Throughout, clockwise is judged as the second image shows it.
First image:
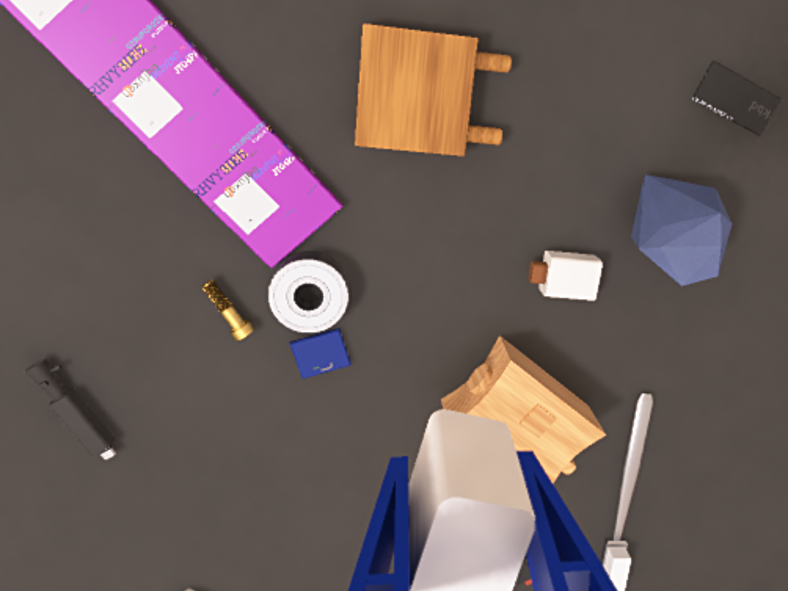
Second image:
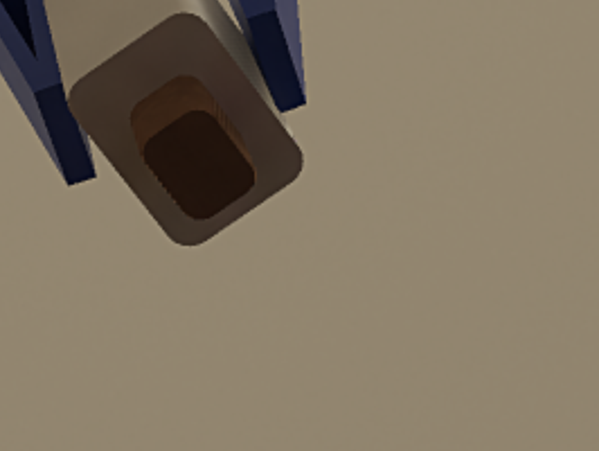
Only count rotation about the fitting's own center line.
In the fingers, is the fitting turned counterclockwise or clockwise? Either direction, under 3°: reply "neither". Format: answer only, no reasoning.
counterclockwise
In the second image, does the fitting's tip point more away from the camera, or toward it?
toward
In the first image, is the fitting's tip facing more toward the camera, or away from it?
away
